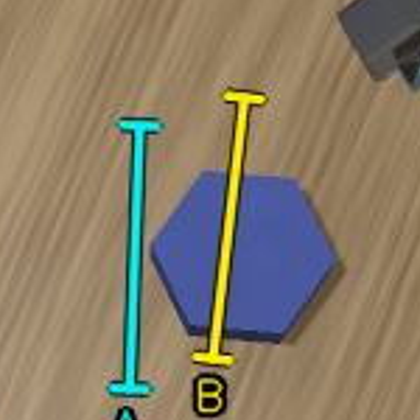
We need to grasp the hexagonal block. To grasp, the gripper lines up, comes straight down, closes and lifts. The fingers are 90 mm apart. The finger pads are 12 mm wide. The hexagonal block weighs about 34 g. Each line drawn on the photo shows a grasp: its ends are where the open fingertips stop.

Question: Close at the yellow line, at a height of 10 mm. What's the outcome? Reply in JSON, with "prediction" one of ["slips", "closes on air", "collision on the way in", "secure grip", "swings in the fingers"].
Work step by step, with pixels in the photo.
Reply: Open fingertips: (212, 358) and (244, 97)
Way in: clear.
The fingers overlap it by 5 mm from their tips.
Width at the pads: 52 mm
Once gripped, the pads press on it head-on.
Weight: about 34 g
Center of mass: (241, 257), 5 mm horizontally from the middle of where it's gripped
The pads can hold that.
Answer: {"prediction": "secure grip"}
